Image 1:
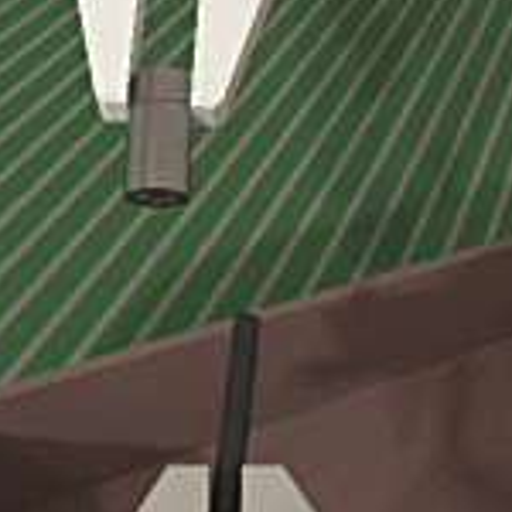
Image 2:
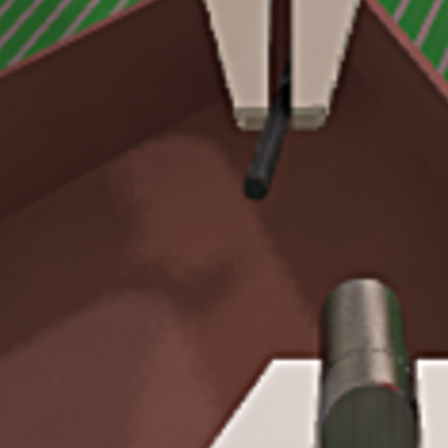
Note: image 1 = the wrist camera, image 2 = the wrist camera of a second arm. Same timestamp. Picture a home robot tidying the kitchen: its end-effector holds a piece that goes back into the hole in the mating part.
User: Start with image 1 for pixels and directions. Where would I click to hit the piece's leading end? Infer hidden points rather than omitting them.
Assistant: (248, 316)
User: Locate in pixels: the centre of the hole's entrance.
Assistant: (156, 198)
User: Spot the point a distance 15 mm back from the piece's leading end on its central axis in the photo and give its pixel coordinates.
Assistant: (236, 416)
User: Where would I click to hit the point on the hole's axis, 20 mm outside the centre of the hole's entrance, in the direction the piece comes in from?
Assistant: (151, 313)
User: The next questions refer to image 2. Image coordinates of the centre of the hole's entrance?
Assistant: (361, 322)
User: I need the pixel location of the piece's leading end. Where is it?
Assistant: (255, 189)
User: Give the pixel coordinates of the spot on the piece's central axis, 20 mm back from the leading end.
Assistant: (274, 129)
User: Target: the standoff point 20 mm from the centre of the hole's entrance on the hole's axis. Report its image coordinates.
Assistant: (355, 252)
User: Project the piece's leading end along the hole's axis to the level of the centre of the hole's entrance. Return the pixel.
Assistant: (247, 258)
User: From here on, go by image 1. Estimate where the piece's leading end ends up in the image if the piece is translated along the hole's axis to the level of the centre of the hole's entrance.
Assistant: (247, 182)
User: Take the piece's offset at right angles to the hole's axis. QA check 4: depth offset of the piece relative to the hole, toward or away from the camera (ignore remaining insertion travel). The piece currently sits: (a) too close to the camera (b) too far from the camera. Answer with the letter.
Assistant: a
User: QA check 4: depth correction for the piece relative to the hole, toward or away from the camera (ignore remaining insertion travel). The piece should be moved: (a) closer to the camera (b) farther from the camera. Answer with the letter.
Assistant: b
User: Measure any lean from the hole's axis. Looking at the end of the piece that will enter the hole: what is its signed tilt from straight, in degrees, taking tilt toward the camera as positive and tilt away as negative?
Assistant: -6°
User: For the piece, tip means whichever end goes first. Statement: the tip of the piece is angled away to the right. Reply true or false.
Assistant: true
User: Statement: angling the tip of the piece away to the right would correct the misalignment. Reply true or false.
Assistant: false
